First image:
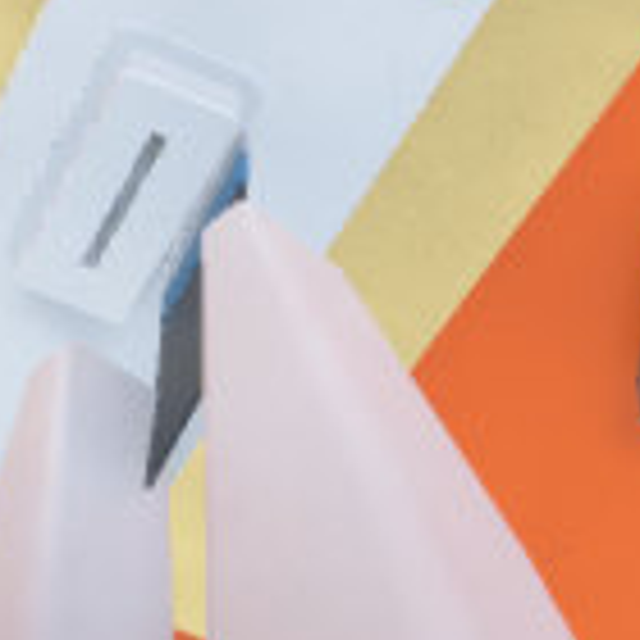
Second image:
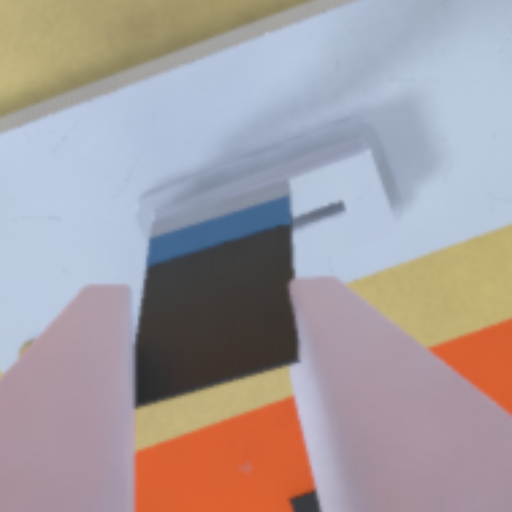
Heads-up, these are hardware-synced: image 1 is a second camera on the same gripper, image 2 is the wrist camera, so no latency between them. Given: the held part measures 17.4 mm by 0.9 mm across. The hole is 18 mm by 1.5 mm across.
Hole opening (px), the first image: (122, 205)
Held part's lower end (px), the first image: (206, 206)
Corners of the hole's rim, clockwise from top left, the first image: (152, 134), (167, 140), (93, 272), (79, 266)
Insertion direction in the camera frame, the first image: [0.11, -0.62, 0.78]
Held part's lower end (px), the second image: (220, 203)
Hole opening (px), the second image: (276, 231)
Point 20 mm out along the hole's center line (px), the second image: (302, 317)
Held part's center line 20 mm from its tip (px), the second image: (215, 297)
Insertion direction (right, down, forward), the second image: [-0.04, -0.28, 0.96]
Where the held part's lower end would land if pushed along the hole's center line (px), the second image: (219, 197)
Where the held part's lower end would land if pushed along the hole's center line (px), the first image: (208, 196)
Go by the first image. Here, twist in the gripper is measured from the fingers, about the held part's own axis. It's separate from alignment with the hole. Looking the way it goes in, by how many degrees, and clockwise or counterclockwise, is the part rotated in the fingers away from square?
It's rotated 20° counterclockwise away from square.
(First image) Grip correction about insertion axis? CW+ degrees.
+20°
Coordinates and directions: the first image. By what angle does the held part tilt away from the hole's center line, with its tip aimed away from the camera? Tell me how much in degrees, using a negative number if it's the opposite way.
8
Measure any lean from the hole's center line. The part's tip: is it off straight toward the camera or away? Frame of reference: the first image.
Away, by 8°.
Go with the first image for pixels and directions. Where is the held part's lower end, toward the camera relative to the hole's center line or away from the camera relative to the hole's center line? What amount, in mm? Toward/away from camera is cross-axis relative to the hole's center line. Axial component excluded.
2.9 mm toward
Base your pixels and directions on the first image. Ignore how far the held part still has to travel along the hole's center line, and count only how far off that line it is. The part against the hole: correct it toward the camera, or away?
away
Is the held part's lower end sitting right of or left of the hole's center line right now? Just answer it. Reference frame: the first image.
Right
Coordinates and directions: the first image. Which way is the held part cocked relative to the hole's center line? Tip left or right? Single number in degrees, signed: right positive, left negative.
-2
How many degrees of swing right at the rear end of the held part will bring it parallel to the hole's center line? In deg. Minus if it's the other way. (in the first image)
-2
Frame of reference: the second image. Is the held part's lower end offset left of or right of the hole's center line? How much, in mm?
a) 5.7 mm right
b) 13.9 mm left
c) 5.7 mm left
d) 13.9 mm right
c
